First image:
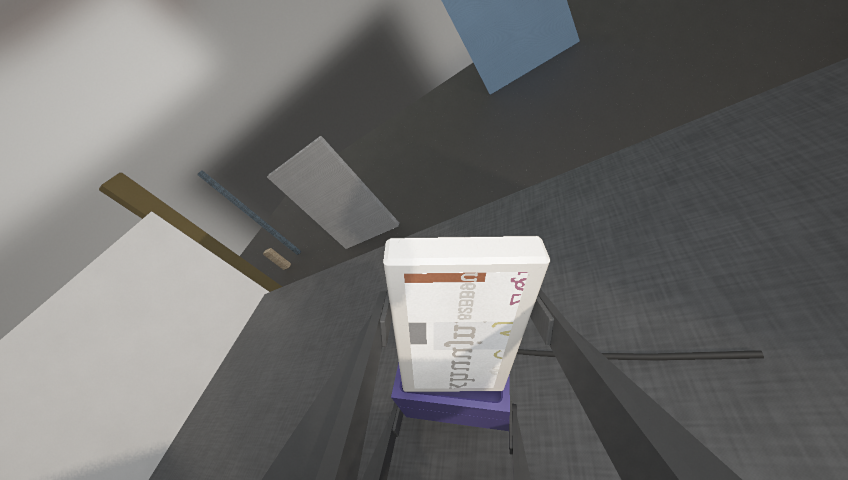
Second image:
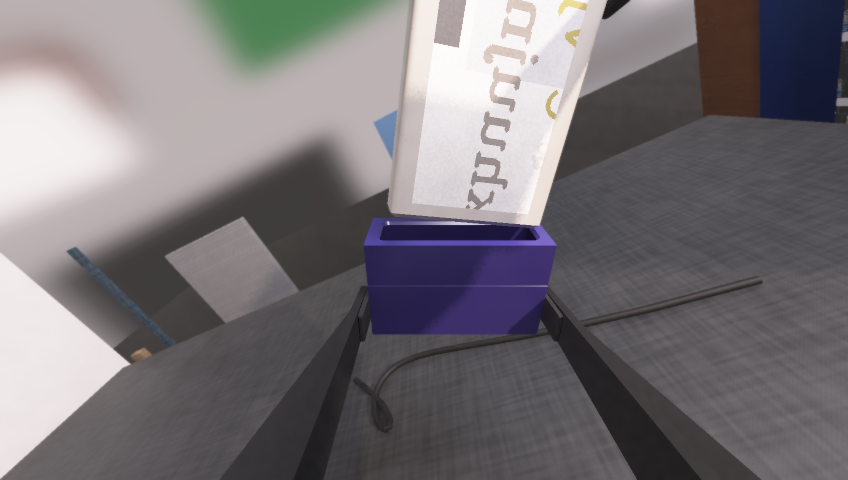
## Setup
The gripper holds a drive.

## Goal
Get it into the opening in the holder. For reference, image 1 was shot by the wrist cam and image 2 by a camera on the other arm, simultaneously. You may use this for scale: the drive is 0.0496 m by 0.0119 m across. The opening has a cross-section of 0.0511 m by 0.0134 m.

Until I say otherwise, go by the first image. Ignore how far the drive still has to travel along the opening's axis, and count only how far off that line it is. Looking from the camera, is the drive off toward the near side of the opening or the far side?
Near side

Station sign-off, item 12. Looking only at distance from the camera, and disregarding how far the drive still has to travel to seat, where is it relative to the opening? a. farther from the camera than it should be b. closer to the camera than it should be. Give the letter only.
b

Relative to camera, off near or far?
Near

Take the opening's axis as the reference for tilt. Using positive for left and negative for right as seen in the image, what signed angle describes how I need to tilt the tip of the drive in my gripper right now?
-10°

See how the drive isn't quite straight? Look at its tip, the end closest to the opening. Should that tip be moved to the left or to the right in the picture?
Right

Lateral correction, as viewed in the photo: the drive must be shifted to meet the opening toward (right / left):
Left

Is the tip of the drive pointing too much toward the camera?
Yes

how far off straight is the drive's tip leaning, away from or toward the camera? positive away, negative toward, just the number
-2°

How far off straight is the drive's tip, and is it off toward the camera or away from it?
2°, toward the camera

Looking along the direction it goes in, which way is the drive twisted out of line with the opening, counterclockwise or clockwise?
It's twisted 10° counterclockwise out of line.

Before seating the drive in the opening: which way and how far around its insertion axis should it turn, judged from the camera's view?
clockwise 10°

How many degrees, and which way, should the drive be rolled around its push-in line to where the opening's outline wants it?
10° clockwise.
